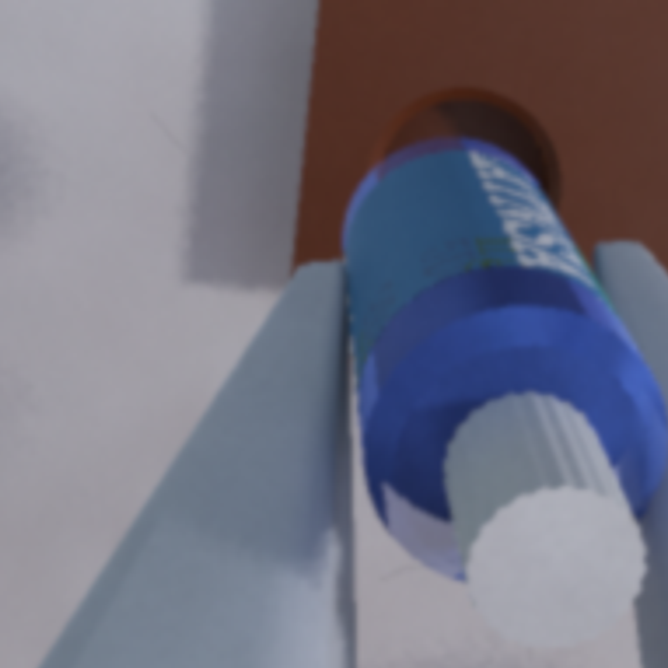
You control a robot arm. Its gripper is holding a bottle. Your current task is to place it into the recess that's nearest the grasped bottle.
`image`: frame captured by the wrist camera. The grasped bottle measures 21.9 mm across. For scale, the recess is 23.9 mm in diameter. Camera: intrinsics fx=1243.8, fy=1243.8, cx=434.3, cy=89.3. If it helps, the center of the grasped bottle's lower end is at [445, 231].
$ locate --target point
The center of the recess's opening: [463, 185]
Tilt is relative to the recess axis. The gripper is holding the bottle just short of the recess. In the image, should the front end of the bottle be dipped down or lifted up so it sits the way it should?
down

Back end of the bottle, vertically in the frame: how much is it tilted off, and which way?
10.8°, down

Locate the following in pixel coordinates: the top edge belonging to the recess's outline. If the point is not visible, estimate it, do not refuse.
[463, 99]

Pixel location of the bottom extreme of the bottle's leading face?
[443, 310]

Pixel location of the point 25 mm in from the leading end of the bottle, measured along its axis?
[477, 328]

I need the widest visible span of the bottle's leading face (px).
168

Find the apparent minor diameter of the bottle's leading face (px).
157

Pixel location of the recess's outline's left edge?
[378, 184]

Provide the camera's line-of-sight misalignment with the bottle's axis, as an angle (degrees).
20.6

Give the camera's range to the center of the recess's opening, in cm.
17.4 cm

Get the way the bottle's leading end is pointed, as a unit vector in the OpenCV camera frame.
[-0.10, -0.22, 0.97]

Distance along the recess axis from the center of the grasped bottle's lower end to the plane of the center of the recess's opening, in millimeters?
Can't tell exactly when looking along the axis: roughly 37 to 55 mm. A side view would settle it.

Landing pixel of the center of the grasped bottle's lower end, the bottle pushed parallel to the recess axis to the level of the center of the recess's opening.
[447, 186]

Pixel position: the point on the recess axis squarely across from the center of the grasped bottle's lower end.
[466, 229]

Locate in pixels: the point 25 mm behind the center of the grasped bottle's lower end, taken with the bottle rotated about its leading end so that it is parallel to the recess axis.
[443, 276]
